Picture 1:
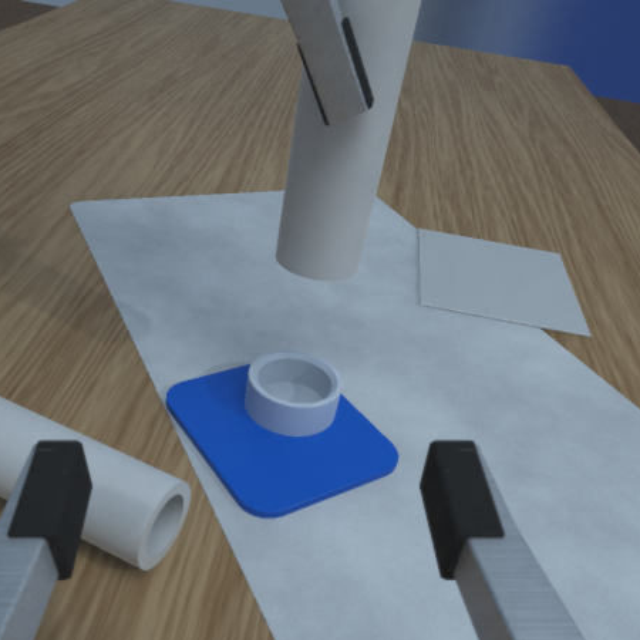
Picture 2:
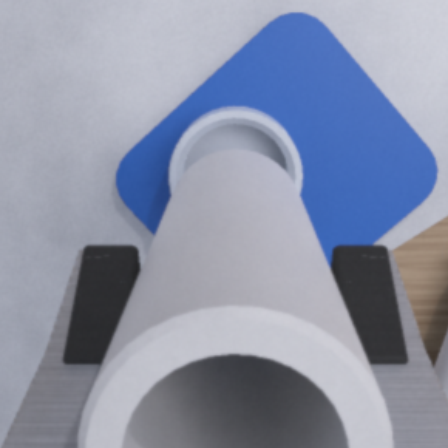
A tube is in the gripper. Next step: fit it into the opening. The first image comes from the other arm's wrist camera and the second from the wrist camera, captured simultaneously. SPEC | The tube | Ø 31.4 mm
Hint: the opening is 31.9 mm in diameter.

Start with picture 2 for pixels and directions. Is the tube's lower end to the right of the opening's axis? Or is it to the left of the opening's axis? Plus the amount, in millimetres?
0.0 mm
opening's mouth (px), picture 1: (295, 376)
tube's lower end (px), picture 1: (317, 259)
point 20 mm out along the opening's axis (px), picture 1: (302, 336)
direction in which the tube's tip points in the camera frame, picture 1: [-0.11, 0.75, 0.65]
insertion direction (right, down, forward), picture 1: [-0.11, 0.75, 0.65]
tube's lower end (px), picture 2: (235, 215)
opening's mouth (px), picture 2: (235, 177)
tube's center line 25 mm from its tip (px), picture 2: (235, 240)
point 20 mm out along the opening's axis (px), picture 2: (235, 189)
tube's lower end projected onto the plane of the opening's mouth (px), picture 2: (235, 178)
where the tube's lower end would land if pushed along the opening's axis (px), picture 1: (295, 376)
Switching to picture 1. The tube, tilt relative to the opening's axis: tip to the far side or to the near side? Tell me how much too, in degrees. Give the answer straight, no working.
0°
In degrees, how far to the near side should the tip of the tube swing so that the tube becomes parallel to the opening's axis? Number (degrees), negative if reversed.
0
